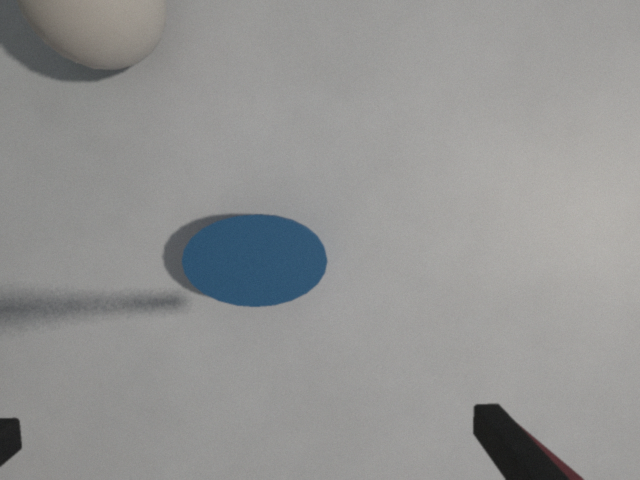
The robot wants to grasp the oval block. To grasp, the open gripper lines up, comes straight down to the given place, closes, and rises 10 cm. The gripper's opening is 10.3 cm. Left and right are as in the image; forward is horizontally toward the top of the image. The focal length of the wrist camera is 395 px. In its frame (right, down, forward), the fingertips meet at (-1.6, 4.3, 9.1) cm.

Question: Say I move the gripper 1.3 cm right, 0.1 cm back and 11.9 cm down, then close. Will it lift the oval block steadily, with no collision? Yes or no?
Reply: No

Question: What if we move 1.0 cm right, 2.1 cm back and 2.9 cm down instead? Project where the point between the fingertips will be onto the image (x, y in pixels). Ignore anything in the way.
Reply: (297, 437)

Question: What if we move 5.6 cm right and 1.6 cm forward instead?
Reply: (493, 356)
